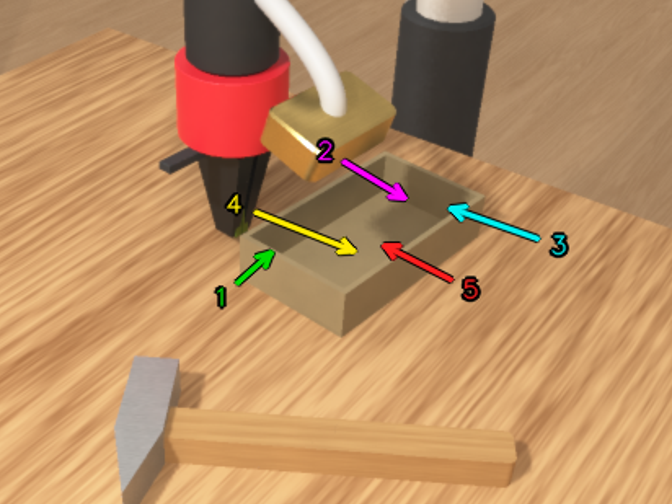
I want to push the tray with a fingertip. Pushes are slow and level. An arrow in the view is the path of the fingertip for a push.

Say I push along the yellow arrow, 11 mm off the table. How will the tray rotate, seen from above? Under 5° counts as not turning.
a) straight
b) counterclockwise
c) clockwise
b
